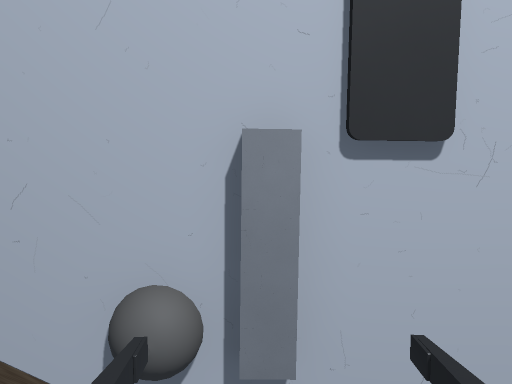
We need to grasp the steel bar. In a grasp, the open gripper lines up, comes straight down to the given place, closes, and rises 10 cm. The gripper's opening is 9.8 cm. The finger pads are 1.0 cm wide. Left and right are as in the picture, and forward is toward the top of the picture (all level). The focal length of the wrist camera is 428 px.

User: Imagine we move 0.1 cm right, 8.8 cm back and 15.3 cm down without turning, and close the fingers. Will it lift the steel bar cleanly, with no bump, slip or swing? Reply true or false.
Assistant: false

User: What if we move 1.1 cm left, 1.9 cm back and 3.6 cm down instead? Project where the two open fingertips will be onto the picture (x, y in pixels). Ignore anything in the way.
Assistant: (144, 351) and (357, 350)

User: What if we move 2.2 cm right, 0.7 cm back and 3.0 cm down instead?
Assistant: (213, 331) and (433, 330)
